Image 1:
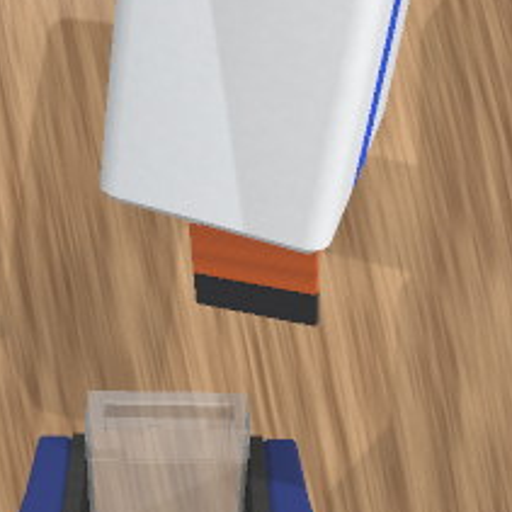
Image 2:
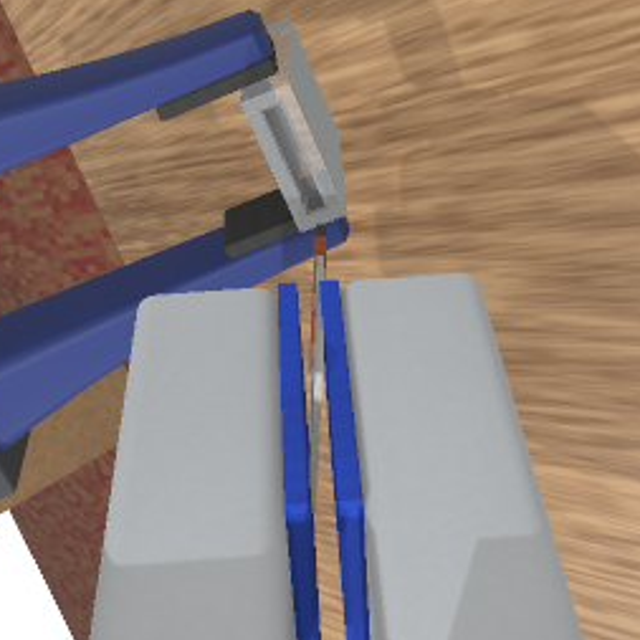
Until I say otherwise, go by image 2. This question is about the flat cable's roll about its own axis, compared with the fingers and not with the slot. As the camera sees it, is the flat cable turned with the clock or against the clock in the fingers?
with
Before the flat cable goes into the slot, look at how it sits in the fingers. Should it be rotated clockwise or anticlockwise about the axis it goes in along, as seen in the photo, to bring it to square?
It should be rotated anticlockwise.
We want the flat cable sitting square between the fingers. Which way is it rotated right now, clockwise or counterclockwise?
Right now it's rotated clockwise, by 6°.
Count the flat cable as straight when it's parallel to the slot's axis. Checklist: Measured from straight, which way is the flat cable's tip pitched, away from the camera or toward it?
The tip is pitched 6° away from the camera.
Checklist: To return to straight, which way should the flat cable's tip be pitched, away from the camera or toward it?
The tip should be pitched 6° toward the camera.
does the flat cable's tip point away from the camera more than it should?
yes
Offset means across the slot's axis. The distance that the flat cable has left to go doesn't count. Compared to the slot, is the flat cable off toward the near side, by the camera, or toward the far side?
Toward the far side, 9.0 mm.
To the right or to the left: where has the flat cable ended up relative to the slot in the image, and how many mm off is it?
To the right, 2.4 mm
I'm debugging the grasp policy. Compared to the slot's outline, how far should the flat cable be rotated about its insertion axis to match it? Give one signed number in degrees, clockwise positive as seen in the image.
-25°
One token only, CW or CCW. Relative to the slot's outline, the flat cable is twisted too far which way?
CW
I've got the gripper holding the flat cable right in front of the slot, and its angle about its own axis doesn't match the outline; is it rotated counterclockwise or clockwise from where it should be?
It's rotated 25° clockwise from where it should be.
